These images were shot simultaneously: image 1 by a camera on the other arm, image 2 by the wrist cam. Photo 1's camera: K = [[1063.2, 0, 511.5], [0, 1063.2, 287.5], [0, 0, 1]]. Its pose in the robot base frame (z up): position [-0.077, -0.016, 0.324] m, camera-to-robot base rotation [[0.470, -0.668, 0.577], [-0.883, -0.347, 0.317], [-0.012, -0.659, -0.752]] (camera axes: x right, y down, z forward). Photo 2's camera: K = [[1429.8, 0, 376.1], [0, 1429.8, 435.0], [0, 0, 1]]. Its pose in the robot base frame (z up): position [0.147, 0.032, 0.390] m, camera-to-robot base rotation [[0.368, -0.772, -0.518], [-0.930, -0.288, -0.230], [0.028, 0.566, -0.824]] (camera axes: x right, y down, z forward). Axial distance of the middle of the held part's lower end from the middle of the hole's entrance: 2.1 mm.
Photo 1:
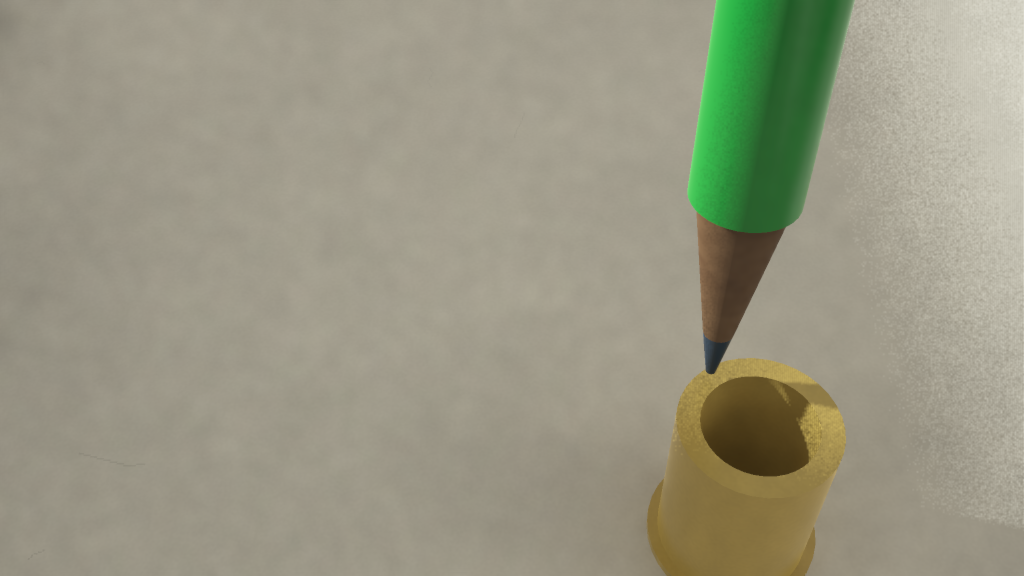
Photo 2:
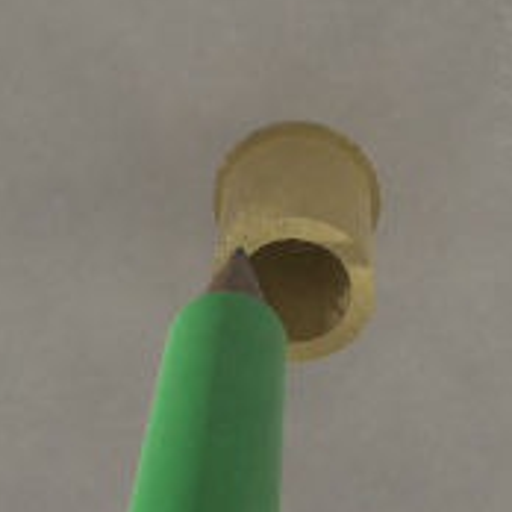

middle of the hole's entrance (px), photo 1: (760, 424)
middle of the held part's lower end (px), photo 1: (710, 370)
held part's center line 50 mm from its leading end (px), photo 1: (757, 132)
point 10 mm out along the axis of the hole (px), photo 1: (770, 390)
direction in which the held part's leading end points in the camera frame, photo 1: [-0.01, 0.74, 0.68]
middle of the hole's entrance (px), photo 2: (293, 291)
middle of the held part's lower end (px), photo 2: (240, 251)
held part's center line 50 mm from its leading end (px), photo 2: (222, 380)
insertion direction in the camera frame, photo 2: [-0.03, -0.57, 0.82]
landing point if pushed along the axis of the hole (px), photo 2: (240, 245)
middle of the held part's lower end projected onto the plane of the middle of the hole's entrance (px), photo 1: (709, 377)
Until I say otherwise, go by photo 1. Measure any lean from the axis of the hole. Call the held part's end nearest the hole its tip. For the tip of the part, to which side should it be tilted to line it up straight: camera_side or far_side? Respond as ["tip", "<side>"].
["tip", "far_side"]
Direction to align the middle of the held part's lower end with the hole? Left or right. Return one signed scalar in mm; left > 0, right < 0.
-10
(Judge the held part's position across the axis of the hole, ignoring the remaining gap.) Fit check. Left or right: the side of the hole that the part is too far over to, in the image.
Left
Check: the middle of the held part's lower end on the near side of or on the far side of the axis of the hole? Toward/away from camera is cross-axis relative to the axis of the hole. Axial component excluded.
far side
